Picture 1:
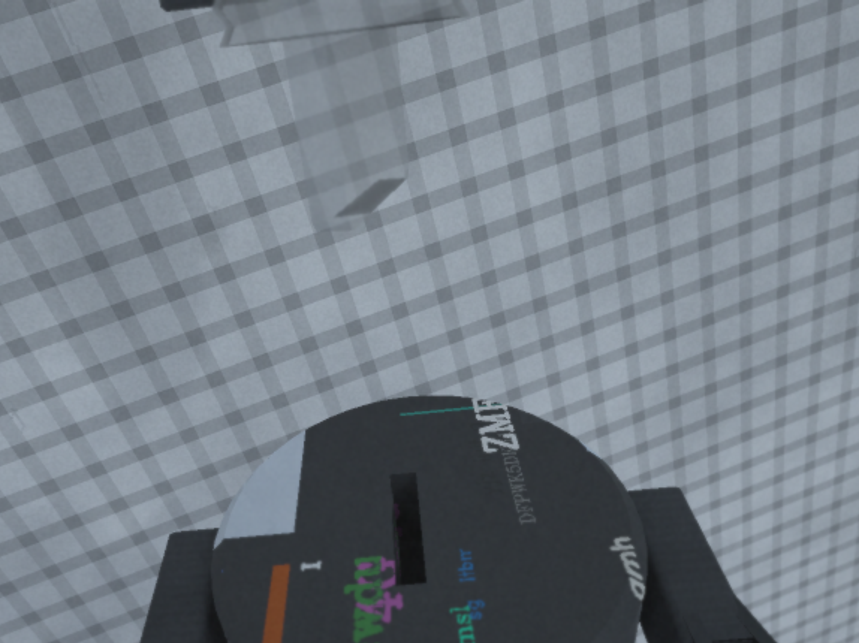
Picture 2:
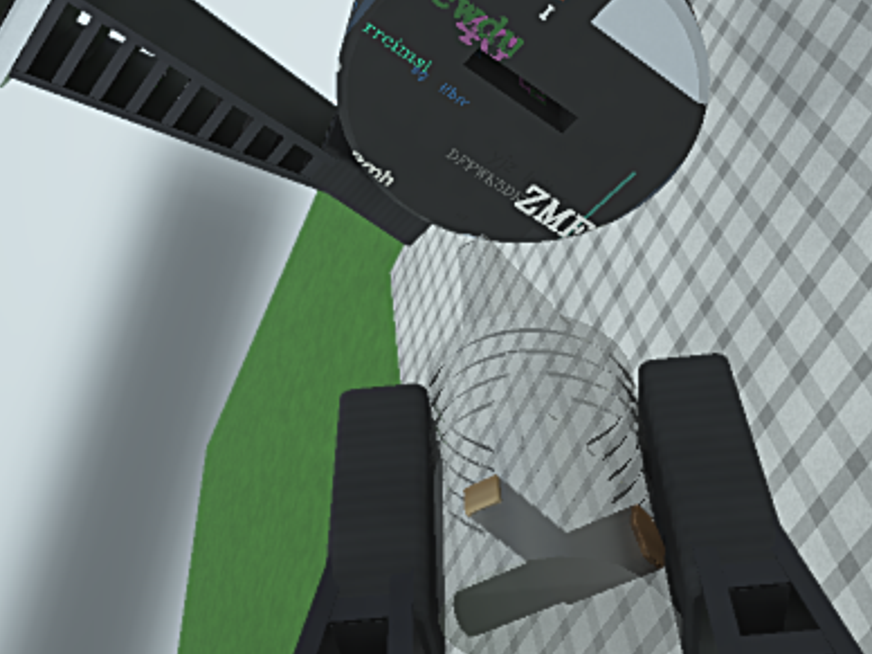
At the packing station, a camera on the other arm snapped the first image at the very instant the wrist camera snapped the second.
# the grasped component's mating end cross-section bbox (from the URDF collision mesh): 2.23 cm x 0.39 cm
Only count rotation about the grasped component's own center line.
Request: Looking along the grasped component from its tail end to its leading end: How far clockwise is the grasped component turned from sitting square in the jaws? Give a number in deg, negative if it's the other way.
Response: -28
